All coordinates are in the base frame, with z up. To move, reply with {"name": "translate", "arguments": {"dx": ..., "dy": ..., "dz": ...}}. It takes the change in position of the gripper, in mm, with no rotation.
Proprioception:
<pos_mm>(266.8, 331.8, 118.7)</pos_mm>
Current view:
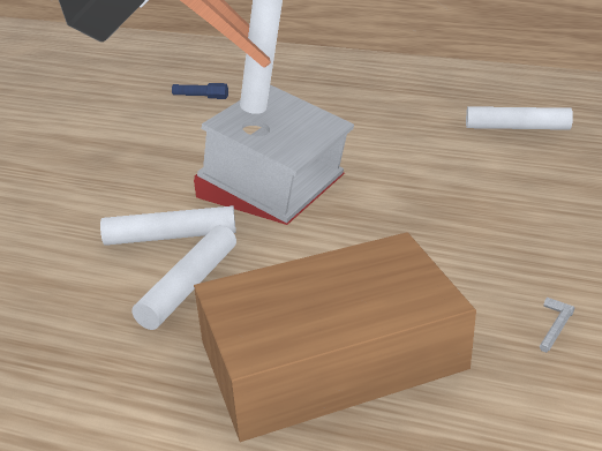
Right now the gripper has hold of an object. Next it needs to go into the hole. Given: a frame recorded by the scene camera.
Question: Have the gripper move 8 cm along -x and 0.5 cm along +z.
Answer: {"name": "translate", "arguments": {"dx": -80.0, "dy": 0.0, "dz": 5.0}}
